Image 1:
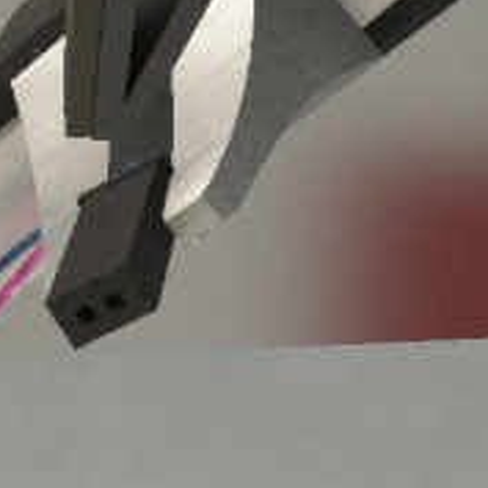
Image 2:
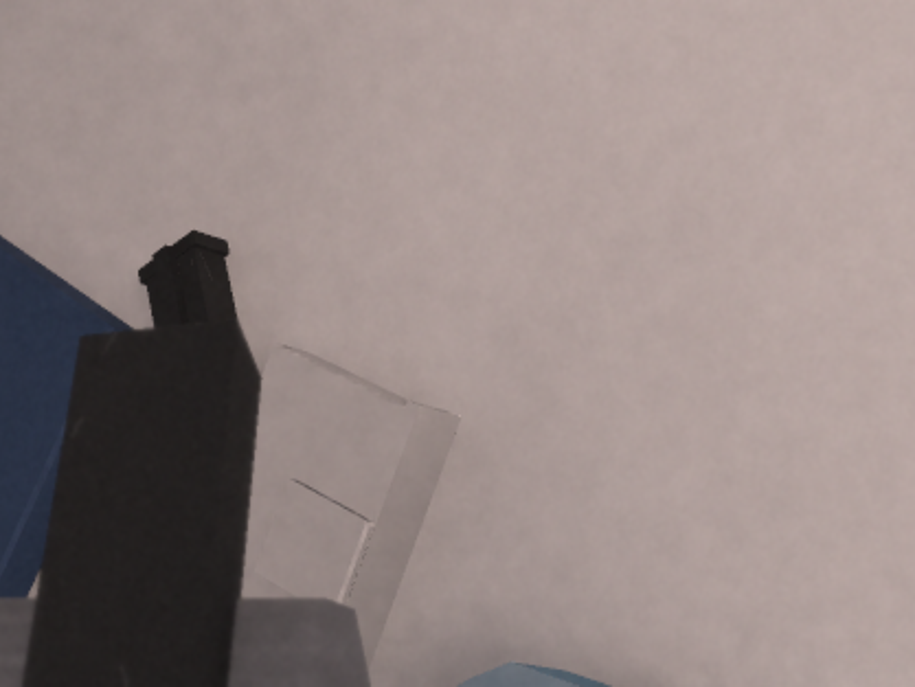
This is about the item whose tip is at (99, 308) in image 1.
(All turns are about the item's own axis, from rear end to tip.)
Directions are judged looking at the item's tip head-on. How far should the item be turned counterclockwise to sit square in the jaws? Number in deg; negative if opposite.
10
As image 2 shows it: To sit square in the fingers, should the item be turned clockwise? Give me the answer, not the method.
Yes
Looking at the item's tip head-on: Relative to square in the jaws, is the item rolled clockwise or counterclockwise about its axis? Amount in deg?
Clockwise, 10°
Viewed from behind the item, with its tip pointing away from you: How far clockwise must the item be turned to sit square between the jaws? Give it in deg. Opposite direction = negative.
10
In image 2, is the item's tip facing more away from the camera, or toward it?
Away
